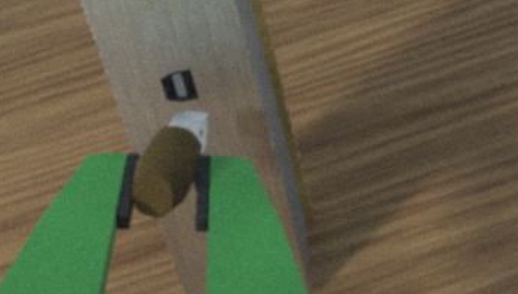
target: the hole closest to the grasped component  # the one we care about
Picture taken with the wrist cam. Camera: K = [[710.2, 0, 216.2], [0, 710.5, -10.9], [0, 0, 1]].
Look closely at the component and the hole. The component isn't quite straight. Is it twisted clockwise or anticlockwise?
clockwise
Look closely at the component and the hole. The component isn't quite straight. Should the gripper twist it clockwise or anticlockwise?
anticlockwise
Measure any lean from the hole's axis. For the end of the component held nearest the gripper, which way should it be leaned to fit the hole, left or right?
right
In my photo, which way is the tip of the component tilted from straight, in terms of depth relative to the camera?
Away from the camera
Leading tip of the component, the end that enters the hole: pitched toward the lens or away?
Away
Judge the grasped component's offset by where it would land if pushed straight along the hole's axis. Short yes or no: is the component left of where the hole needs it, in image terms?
No
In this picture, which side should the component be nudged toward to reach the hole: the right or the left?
It should be nudged toward the left.
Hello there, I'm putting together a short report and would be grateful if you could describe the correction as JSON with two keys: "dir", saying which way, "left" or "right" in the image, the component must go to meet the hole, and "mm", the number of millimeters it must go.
{"dir": "left", "mm": 4.4}
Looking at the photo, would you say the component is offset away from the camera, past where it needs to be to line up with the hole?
Yes
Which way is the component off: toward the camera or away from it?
Away from the camera, 2.0 mm.
